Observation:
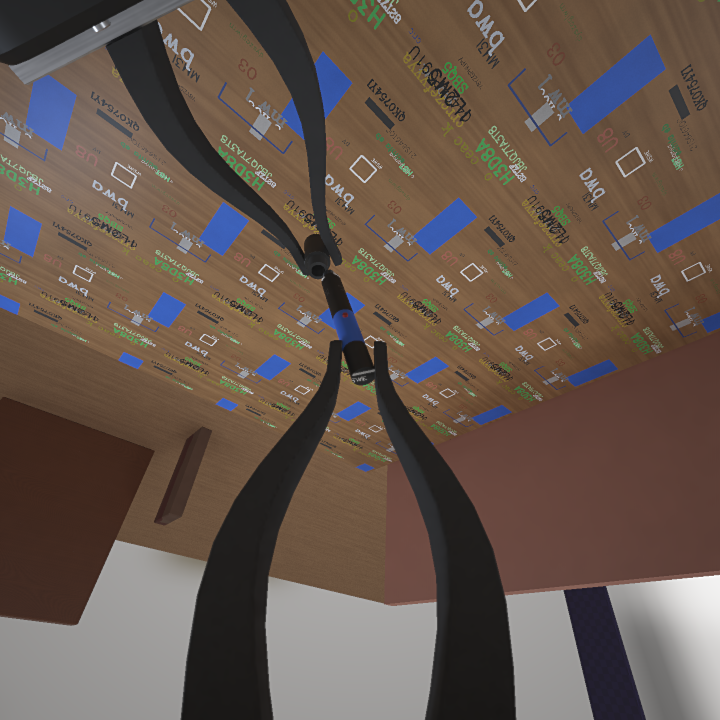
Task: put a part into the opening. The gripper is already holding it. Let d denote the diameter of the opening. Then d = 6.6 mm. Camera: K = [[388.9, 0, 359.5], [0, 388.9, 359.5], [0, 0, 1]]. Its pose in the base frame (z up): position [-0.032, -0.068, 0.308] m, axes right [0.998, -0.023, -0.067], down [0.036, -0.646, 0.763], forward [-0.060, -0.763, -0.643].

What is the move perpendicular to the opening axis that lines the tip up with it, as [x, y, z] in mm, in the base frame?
[-4.7, 0.7, 0.8]
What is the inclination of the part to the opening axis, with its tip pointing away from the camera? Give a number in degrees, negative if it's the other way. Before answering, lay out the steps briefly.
If it were straight, the part would be seen about 34° from end-on
It's seen about 33° from end-on
Its tail end leans 34 - 33 = 1° nearer to the camera, so its tip points further from the camera
Final answer: 1
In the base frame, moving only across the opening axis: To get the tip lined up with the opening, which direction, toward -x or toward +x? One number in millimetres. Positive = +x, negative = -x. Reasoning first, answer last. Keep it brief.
Move to the right ≈ -4.8 mm, along [0.98, -0.02, -0.18]
Move further from the camera ≈ -0.6 mm, along [-0.01, -1.00, 0.06]
x: -4.8 × 0.98 + -0.6 × -0.01 = -4.7 mm
Final answer: -4.7
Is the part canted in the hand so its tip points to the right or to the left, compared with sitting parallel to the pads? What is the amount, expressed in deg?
Left, 14 degrees
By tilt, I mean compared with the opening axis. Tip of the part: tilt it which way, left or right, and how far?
7° to the right
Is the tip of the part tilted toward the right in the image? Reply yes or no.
no
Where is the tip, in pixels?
[328, 274]
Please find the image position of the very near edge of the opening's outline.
[317, 264]
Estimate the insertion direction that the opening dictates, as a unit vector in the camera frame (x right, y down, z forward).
[-0.11, -0.72, 0.69]
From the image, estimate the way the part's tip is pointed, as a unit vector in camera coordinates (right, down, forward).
[-0.24, -0.67, 0.70]
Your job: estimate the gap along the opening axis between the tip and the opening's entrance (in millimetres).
3.0 mm
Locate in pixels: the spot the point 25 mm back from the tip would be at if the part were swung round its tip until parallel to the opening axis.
[332, 307]
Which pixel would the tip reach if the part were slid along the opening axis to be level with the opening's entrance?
[328, 271]
